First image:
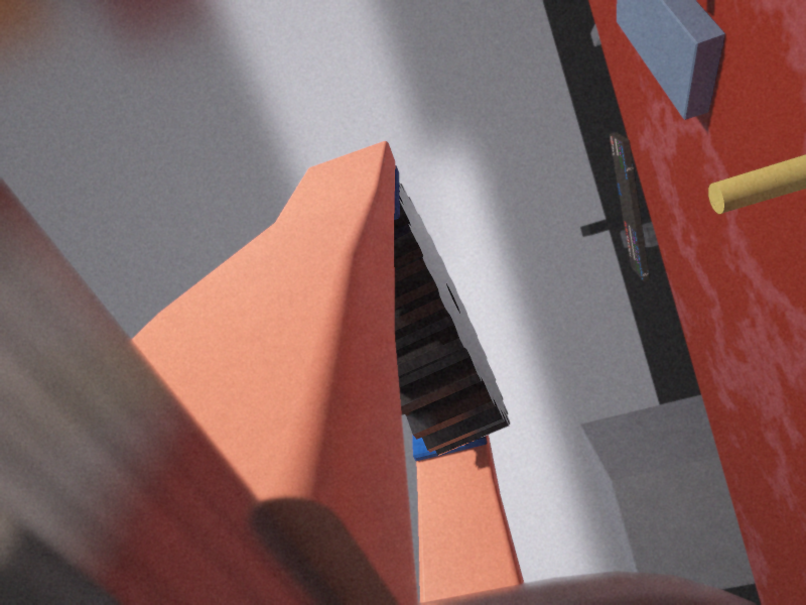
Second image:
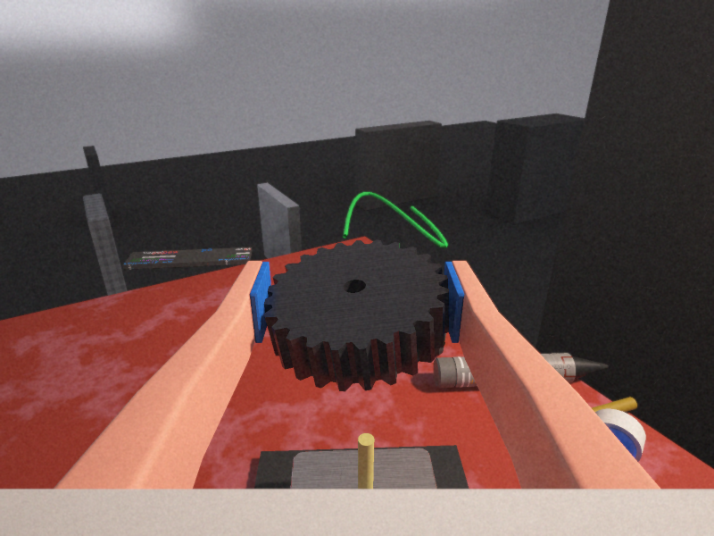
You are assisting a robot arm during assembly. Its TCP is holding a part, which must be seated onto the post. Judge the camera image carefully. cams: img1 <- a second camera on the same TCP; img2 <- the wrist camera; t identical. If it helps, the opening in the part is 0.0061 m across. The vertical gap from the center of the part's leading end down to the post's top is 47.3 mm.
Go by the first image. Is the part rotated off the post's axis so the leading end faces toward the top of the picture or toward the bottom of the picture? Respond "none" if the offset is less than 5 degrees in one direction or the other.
Up
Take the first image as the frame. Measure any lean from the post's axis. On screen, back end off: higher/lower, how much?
Lower, 8.3°
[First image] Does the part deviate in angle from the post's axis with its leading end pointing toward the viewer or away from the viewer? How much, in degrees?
1.3 degrees away
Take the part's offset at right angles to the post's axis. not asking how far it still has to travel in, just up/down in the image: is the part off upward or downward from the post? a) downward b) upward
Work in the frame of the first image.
a
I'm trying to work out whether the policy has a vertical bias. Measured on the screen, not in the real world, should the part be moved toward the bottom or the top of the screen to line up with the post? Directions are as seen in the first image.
Top
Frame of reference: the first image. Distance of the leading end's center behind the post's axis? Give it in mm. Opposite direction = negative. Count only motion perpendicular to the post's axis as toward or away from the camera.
-1.4
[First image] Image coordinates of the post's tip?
[716, 198]
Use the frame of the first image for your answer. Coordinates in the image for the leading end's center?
[453, 298]
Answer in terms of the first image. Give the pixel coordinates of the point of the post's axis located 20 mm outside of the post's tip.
[597, 234]
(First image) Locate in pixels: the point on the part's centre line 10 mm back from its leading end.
[404, 321]
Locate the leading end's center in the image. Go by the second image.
[359, 324]
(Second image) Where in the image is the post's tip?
[366, 439]
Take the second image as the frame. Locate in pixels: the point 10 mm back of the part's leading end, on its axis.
[355, 295]
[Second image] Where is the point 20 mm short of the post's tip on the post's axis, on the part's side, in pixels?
[366, 392]
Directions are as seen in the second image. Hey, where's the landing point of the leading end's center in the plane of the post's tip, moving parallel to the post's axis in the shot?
[359, 446]
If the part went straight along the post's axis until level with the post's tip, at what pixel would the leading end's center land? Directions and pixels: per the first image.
[725, 218]
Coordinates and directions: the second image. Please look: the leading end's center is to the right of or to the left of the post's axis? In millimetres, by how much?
2.2 mm left
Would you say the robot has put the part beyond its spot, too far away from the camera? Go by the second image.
No
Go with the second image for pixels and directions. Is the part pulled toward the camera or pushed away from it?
pulled
